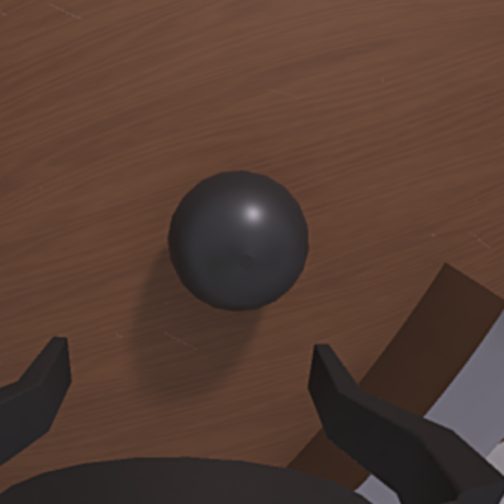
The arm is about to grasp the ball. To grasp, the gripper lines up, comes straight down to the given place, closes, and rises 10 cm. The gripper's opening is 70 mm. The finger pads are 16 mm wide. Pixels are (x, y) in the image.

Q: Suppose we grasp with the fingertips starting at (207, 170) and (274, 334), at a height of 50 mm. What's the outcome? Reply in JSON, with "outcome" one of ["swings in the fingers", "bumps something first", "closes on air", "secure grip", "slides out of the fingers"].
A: {"outcome": "slides out of the fingers"}
